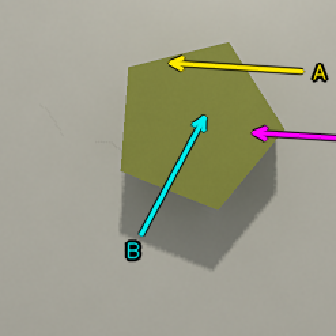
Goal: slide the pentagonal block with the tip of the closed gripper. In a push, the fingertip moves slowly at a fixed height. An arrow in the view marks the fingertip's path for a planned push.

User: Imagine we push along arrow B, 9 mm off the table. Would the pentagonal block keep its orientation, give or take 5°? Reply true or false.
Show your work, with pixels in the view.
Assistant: The push goes from [141, 234] to [204, 117].
In the view, it goes mostly up.
The center of mass is at [196, 126].
The push's line passes through the center of mass.
Pushing up, through the center of mass, slides it with almost no turn.
Answer: true
